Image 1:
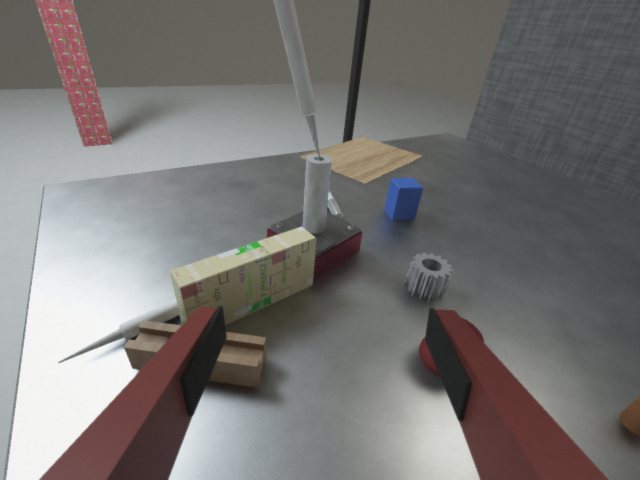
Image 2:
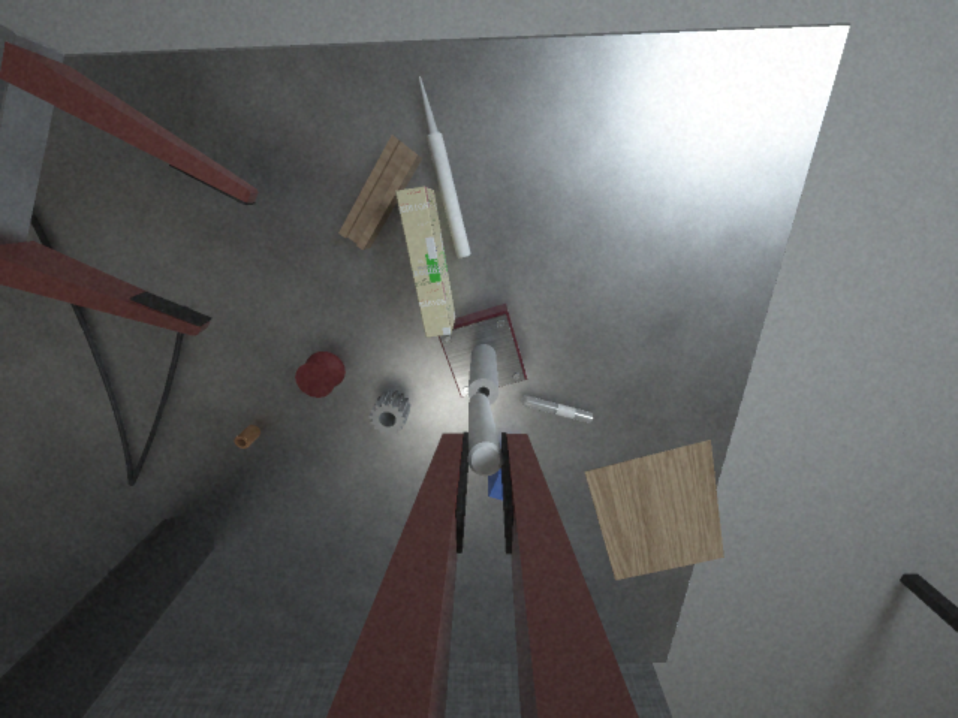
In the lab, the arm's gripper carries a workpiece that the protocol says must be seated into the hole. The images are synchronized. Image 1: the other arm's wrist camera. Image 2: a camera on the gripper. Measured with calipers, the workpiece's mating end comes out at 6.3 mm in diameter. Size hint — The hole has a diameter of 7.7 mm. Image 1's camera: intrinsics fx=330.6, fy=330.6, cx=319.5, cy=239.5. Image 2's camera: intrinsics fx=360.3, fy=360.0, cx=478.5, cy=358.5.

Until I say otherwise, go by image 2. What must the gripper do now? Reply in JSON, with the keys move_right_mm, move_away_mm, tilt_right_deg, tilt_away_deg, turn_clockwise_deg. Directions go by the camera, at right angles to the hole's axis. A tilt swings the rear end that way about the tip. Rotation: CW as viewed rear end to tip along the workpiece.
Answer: {"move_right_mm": 3.4, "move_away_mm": 2.0, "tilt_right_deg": -2, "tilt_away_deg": 18, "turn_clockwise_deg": 0}
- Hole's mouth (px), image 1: [319, 158]
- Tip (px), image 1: [319, 156]
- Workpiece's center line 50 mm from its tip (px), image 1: [302, 83]
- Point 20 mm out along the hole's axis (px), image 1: [321, 130]
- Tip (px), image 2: [477, 391]
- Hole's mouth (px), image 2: [483, 392]
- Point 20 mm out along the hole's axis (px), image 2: [483, 409]
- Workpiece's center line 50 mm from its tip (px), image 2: [479, 411]
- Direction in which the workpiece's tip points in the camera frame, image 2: [-0.02, -0.09, 1.00]
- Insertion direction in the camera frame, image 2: [0.01, -0.38, 0.92]
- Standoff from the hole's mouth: 0.3 cm
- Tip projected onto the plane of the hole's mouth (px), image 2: [477, 389]
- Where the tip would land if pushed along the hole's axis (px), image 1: [319, 160]
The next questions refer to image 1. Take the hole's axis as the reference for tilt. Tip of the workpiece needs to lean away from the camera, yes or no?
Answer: No
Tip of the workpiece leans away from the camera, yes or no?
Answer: Yes
